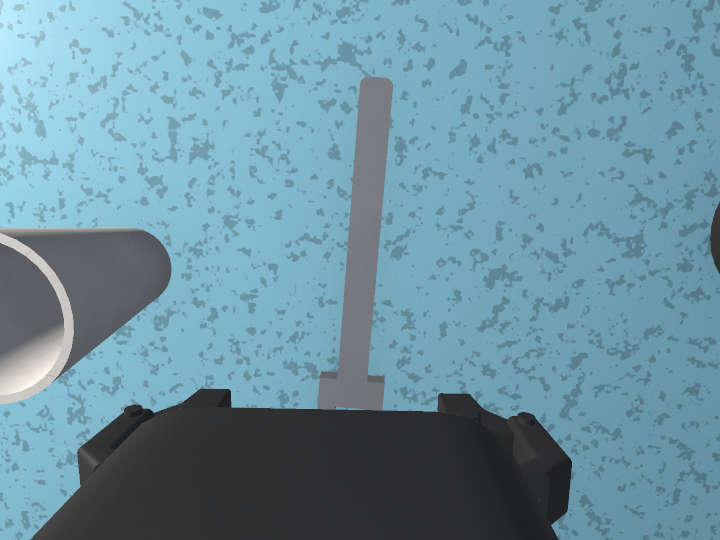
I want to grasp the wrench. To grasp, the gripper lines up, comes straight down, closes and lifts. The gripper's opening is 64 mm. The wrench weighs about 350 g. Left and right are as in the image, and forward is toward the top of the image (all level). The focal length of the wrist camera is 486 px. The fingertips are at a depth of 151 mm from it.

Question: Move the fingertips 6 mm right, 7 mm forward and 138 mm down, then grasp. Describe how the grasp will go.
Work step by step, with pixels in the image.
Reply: Open fingertips: (305, 289) and (414, 291)
Their height above the table: 5 mm
Way in: clear.
The fingers overlap it by 5 mm from their tips.
Width at the pads: 17 mm
Once gripped, the pads press on it head-on.
Weight: about 350 g
Center of mass: (359, 287), 2 mm horizontally from the middle of where it's gripped
The pads can hold that.
Answer: It's held firmly, and lifts cleanly.

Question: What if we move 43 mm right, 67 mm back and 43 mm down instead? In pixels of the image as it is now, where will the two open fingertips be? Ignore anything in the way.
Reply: (368, 510) and (521, 514)

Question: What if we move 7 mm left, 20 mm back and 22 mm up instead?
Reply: (188, 511) and (422, 517)
